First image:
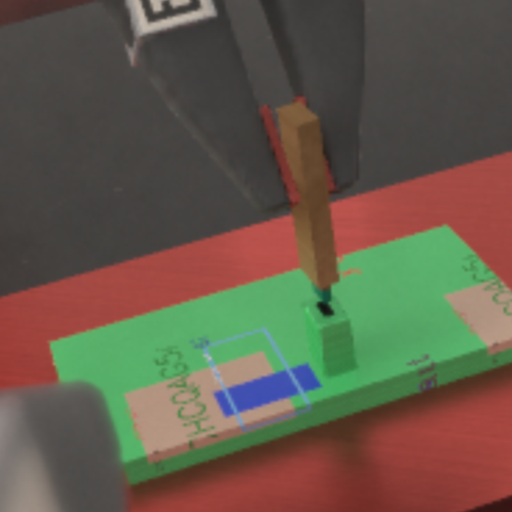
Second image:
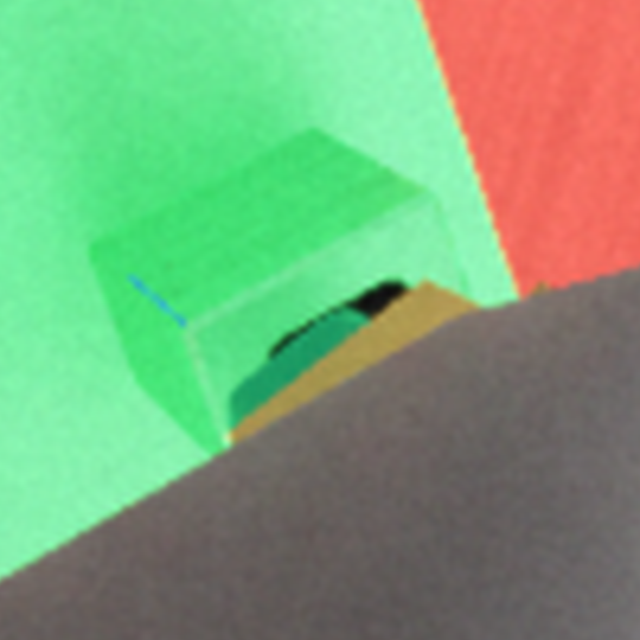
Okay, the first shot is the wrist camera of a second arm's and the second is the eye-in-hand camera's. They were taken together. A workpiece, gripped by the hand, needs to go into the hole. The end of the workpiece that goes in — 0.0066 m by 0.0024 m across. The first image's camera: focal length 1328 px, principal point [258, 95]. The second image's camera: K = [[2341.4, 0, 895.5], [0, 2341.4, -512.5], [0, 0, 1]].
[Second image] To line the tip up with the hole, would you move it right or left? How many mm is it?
Right, 2.8 mm
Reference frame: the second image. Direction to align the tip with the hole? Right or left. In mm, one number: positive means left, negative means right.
-2.8
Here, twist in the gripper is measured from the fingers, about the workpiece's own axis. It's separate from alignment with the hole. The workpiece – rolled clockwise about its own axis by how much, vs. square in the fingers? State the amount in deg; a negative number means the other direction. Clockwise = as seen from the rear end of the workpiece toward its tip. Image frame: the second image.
-6
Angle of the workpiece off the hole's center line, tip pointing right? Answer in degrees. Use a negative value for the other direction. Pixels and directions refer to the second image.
-5
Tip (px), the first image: [322, 295]
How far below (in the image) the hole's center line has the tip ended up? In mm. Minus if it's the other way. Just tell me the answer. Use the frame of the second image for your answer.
0.3
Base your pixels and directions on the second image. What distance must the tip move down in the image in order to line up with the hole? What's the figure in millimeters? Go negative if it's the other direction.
-0.3
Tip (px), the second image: [294, 371]
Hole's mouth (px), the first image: [325, 308]
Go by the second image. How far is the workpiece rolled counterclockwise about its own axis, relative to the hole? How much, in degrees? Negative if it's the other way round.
7
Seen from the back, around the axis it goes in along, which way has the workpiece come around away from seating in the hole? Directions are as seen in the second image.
Counterclockwise
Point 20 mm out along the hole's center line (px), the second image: [555, 495]
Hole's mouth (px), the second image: [342, 337]
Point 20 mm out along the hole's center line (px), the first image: [313, 231]
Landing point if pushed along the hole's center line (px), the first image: [323, 302]
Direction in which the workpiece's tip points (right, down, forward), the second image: [-0.63, 0.04, 0.77]
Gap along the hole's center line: 1.9 mm
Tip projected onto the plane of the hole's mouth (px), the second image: [278, 358]
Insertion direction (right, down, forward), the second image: [-0.57, 0.02, 0.82]
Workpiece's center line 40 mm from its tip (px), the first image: [301, 143]
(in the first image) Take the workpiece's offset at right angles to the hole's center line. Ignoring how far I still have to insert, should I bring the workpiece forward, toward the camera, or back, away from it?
I should bring it forward.
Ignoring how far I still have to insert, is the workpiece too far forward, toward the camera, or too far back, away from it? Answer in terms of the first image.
It's too far back.
